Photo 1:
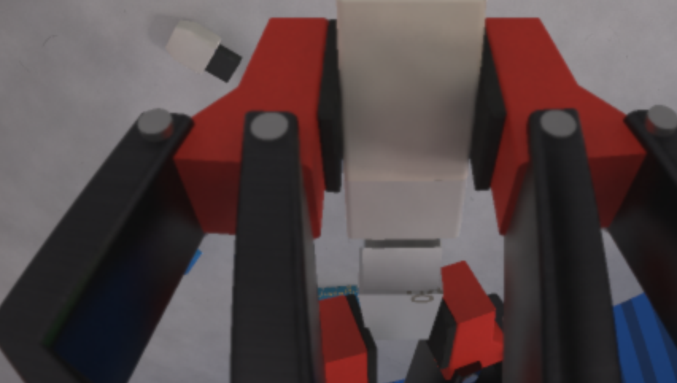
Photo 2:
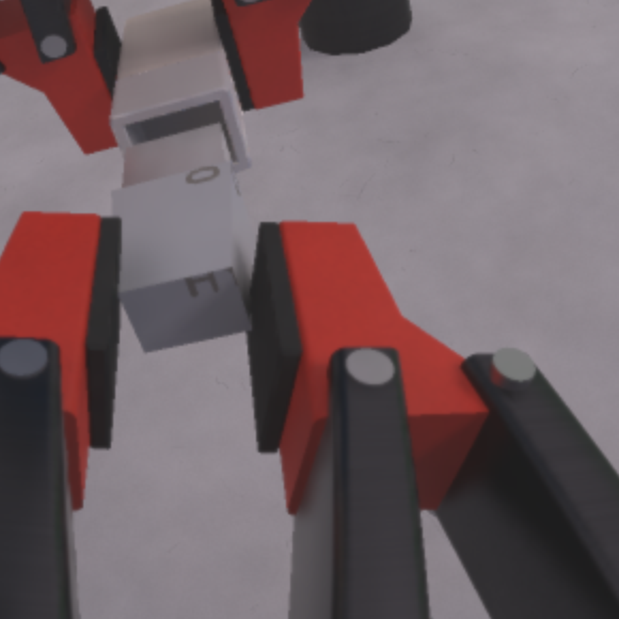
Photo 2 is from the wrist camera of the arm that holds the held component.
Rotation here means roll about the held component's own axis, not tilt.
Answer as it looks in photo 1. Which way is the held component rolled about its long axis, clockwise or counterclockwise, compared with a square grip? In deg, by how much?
Clockwise, 19°
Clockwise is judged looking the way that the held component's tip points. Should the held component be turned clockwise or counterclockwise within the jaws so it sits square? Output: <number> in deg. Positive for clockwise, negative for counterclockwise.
+19
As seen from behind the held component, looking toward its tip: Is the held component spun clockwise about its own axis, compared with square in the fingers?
No
